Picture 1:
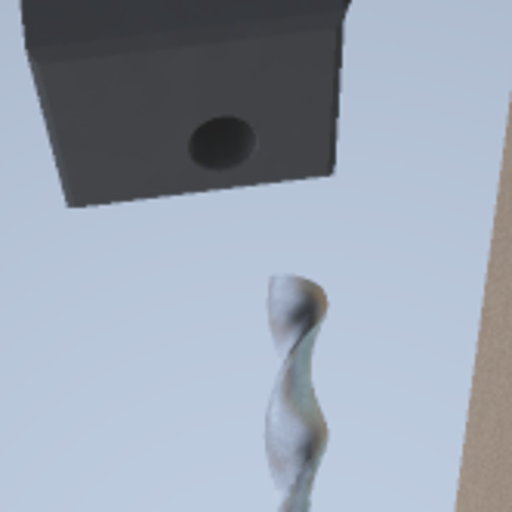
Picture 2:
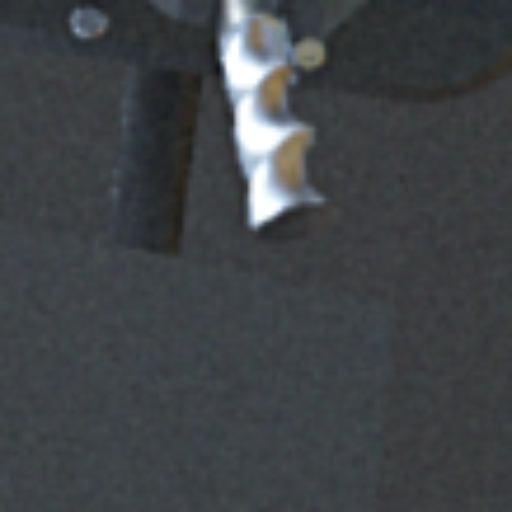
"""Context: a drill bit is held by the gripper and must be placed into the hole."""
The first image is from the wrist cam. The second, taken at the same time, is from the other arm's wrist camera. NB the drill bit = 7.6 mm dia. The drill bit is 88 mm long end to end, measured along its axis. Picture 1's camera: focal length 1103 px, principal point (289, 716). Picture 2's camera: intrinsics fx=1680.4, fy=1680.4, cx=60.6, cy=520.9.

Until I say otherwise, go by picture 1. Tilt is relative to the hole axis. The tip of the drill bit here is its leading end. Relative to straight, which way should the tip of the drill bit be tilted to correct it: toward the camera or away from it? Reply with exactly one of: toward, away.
toward
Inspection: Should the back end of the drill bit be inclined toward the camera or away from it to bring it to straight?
The back end should be inclined 7° away from the camera.
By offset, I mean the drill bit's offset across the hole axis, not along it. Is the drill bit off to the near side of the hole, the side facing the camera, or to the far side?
far
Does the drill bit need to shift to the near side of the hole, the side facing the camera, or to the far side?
near
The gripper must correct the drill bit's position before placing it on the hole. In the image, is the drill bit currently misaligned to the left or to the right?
To the right
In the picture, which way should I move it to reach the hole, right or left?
left
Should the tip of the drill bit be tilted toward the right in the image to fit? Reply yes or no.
no
